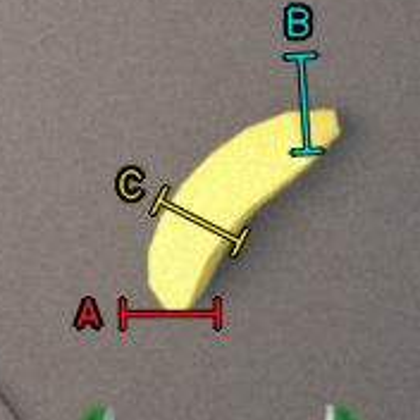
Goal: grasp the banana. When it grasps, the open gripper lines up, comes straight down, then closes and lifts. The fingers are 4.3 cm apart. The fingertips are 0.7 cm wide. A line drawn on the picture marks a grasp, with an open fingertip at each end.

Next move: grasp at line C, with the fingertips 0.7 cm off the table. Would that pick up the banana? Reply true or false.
true
